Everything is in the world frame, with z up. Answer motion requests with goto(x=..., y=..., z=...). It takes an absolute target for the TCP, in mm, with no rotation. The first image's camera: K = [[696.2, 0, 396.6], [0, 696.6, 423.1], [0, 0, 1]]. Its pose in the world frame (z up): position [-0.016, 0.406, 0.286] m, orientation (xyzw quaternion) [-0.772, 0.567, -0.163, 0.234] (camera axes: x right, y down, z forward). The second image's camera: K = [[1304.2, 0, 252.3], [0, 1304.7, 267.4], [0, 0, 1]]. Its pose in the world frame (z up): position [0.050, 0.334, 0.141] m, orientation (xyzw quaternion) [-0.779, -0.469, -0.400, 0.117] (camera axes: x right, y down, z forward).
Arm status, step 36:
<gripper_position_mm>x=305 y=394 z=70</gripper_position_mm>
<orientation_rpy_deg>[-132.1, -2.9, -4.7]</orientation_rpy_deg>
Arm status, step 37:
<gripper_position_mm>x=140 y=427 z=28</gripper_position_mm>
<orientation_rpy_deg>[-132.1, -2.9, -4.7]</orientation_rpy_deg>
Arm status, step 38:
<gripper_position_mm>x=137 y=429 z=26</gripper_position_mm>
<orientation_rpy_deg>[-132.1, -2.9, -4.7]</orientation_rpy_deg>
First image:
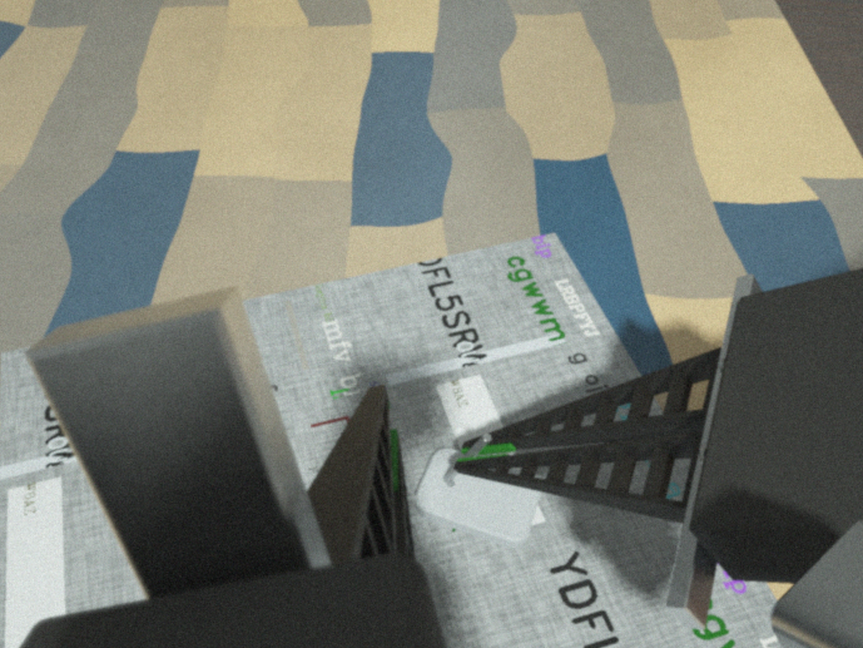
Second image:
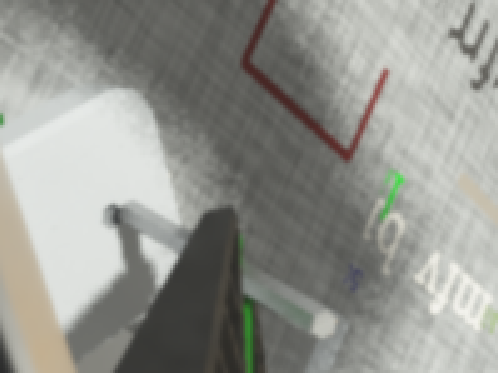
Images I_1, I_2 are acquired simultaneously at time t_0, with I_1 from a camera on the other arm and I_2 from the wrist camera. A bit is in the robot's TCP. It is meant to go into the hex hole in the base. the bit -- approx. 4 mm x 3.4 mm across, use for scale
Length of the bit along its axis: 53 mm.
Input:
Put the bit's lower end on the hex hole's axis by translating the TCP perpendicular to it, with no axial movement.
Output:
goto(x=137, y=427, z=26)
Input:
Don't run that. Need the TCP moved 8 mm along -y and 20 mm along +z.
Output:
goto(x=137, y=421, z=46)
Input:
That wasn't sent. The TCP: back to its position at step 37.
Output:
goto(x=140, y=427, z=28)
